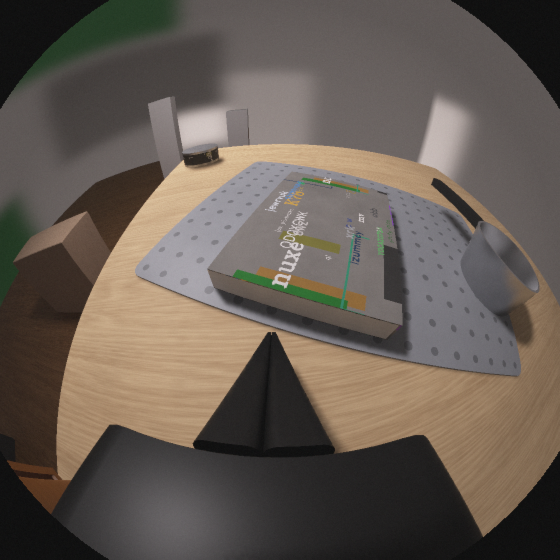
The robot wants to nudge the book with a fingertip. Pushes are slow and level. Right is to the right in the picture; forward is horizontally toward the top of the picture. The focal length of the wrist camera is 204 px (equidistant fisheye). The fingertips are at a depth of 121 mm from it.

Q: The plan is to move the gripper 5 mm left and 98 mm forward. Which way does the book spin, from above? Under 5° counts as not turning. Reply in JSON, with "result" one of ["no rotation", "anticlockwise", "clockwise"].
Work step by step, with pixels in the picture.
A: The push goes from (271, 336) to (268, 235).
In the picture, it goes mostly up.
The center of mass is at (326, 224). Projected to the push's height, it's at (327, 219).
The push's line passes left of the center of mass.
Pushing up, left of the center of mass, turns it clockwise.
Answer: {"result": "clockwise"}

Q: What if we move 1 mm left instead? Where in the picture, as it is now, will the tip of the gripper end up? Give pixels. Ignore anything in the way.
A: (270, 336)
